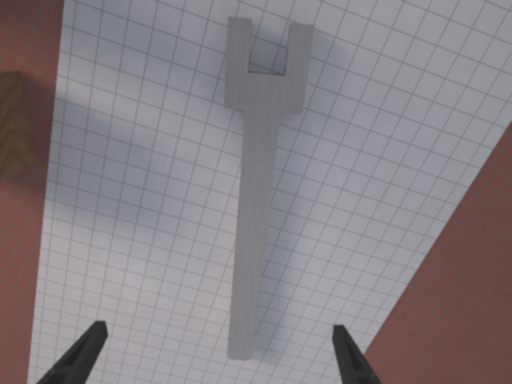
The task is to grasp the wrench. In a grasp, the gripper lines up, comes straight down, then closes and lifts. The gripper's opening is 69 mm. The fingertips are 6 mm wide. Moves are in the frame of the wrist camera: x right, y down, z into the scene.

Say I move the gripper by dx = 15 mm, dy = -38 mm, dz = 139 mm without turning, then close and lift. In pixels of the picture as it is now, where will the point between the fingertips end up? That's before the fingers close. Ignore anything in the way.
(261, 197)

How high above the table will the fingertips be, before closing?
4 mm

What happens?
It's held firmly, and lifts cleanly.

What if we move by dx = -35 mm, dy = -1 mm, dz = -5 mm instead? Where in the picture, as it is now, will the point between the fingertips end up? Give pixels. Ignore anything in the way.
(99, 334)

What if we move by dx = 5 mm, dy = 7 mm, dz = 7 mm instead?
(238, 343)

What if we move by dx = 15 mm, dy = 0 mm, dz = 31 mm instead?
(267, 299)

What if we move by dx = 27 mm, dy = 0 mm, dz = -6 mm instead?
(312, 337)

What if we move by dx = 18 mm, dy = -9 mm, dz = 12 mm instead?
(277, 289)

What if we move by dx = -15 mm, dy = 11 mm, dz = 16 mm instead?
(182, 342)

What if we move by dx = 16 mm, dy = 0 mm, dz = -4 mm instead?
(273, 334)
